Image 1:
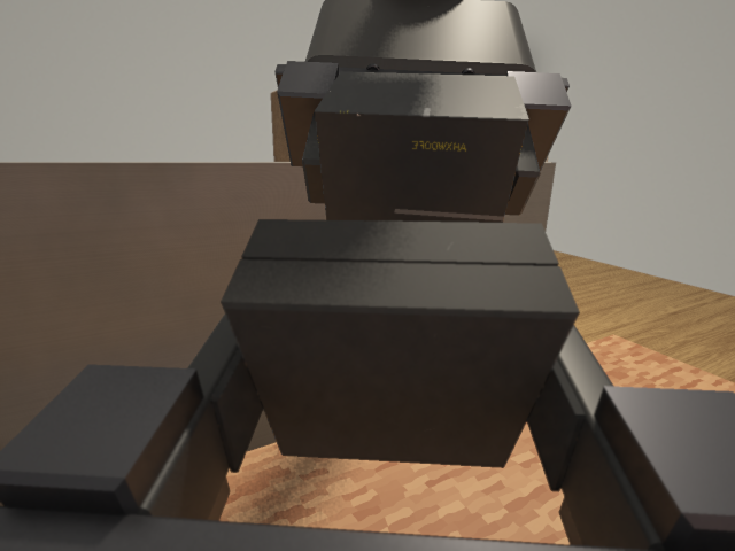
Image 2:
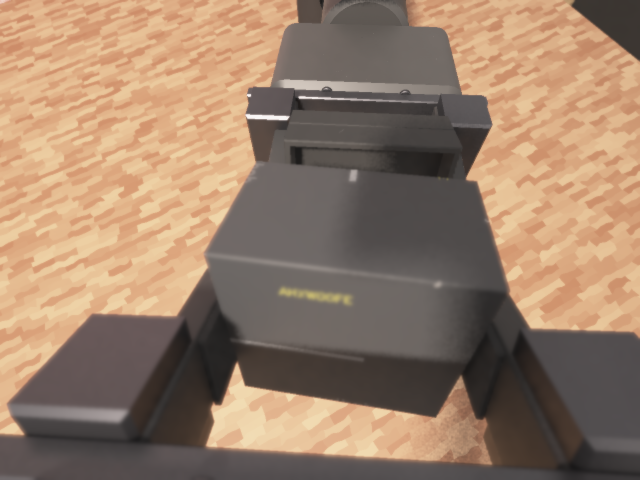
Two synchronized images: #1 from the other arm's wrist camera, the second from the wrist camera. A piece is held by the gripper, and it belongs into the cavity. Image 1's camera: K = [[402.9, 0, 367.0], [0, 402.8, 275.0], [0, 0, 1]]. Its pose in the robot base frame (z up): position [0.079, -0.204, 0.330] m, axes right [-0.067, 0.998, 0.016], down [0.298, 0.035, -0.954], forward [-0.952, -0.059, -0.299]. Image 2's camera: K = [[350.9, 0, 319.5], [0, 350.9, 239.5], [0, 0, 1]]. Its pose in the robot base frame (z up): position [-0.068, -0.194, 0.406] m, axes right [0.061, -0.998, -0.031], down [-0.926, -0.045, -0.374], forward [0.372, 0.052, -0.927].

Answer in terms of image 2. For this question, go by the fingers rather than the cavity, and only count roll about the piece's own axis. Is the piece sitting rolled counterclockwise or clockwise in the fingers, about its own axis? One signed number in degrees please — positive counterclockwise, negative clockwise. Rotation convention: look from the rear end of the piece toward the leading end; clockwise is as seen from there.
-3
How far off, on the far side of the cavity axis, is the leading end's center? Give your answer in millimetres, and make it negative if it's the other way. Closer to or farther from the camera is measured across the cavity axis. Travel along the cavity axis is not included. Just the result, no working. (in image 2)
-12
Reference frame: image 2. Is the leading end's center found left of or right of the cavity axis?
left
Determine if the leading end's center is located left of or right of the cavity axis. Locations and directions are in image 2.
left
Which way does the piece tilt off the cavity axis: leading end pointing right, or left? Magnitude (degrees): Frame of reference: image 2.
5 degrees right
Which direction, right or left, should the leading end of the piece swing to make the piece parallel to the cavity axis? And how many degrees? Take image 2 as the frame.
5 degrees left
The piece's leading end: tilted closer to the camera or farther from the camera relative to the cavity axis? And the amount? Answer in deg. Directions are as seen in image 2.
1 degree farther
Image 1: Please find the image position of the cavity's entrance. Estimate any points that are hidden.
(394, 314)
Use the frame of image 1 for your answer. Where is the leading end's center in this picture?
(412, 206)
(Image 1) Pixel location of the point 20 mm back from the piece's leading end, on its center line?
(417, 171)
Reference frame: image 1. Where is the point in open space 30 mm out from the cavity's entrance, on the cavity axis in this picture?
(396, 238)
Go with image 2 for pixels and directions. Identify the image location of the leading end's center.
(354, 249)
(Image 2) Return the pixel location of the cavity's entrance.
(363, 214)
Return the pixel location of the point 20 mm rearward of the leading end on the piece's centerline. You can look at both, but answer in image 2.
(347, 307)
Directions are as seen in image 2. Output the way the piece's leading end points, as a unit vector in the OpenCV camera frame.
[0.16, -0.67, 0.73]
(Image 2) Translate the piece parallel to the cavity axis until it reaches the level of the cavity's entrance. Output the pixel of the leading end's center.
(354, 187)
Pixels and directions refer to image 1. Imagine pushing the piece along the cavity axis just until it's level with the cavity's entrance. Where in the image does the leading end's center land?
(414, 280)
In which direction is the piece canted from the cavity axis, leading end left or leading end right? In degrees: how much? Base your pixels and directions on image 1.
5 degrees left
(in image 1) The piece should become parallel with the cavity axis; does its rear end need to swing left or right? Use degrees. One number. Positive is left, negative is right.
5
